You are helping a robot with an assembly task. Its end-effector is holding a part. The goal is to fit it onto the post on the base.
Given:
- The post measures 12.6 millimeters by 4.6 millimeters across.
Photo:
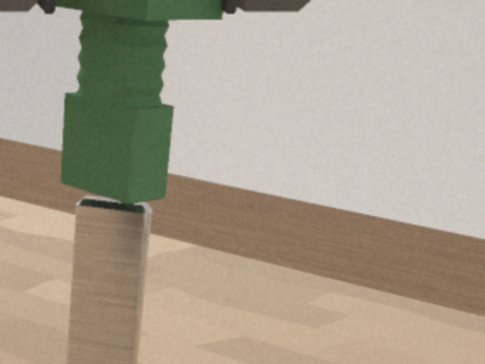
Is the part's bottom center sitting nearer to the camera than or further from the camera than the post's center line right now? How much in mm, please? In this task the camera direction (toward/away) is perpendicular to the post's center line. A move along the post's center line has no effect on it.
nearer, 3.4 mm

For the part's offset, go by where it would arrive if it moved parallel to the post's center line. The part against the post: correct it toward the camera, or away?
away

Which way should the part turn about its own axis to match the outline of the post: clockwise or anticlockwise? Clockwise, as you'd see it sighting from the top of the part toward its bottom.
anticlockwise

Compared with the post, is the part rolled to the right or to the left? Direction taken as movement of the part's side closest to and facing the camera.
left

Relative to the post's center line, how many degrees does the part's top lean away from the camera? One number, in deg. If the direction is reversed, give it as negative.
-1

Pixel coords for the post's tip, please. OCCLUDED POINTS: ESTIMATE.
[114, 200]

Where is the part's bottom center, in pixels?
[112, 191]

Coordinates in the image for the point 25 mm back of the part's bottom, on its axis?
[123, 24]

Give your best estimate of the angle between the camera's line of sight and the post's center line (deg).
79°

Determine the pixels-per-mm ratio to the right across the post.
5.9

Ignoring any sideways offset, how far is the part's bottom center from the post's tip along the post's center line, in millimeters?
2.2 mm

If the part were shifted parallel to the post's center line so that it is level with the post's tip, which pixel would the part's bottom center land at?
[111, 204]
